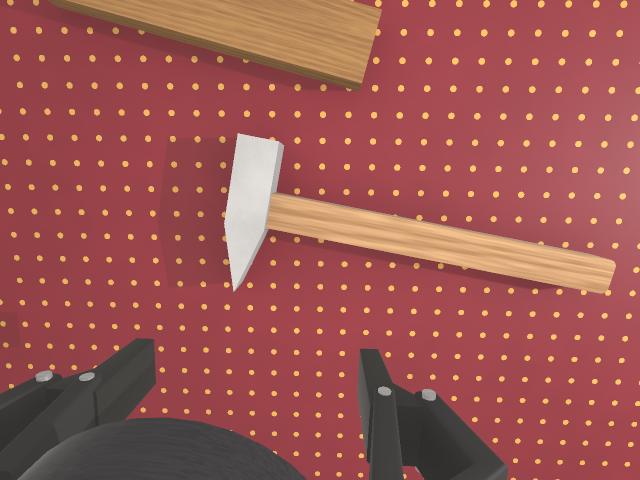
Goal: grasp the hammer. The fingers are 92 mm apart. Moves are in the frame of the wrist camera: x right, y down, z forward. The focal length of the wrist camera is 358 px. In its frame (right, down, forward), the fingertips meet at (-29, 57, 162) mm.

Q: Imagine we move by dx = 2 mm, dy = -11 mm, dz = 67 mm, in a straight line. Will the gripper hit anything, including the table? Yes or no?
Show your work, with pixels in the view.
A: Path of the gripper's tip: (256, 366) to (277, 312)
Height above the table: 111 mm to 43 mm
Nothing is in the way.
Answer: No
